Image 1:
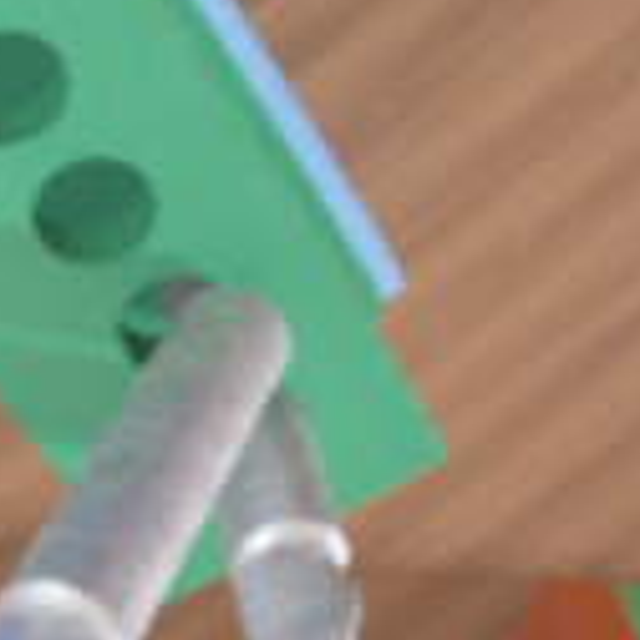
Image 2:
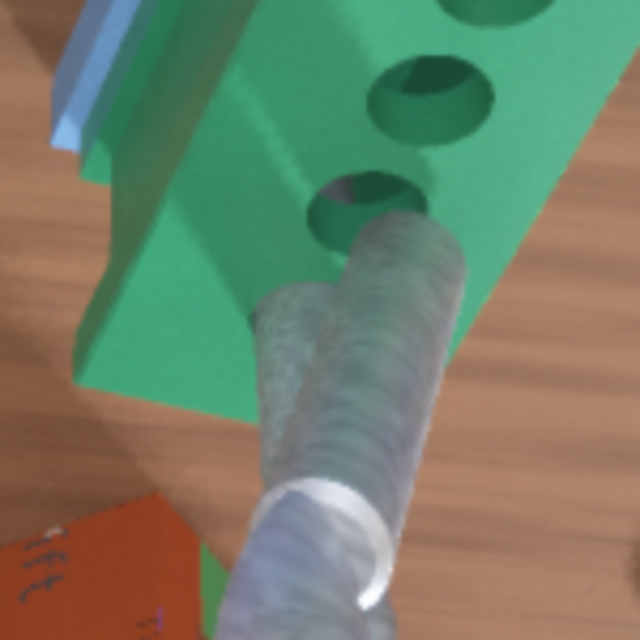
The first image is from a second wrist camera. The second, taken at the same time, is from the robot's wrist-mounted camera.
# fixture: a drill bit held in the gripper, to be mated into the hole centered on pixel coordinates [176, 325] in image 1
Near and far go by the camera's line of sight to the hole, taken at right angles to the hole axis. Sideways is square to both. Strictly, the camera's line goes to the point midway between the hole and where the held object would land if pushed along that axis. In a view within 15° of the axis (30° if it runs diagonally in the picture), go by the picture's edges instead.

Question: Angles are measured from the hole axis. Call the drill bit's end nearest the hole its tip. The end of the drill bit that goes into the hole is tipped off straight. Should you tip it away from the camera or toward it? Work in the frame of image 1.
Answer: toward
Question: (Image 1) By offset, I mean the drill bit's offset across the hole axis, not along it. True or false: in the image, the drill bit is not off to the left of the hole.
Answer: True
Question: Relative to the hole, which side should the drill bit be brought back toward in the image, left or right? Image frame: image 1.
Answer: Left
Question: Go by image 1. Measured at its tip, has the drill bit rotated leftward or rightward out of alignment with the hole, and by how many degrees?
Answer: Rightward, 25.0°
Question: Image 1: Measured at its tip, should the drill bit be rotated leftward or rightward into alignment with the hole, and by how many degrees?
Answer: Leftward, 25.0°
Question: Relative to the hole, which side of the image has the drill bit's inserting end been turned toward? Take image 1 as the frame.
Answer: Right
